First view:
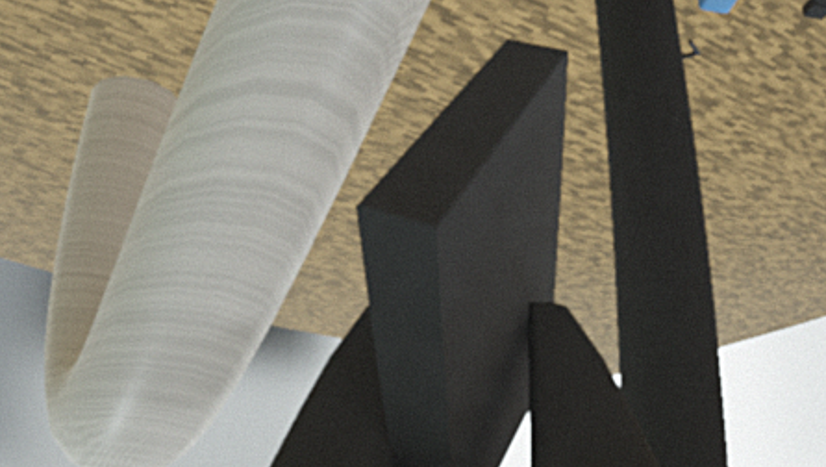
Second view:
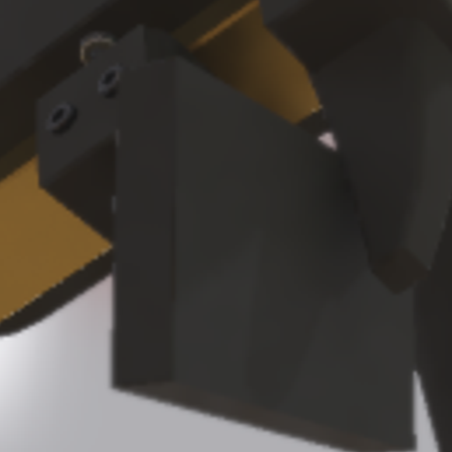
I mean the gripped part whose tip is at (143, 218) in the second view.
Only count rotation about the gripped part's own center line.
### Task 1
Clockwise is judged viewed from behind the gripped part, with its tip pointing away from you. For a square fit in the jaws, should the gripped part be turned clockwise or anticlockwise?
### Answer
clockwise
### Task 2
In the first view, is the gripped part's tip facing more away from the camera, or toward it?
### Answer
toward
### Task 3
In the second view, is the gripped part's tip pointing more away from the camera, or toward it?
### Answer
toward
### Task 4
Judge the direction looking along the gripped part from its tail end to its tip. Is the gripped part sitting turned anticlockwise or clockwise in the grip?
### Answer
anticlockwise
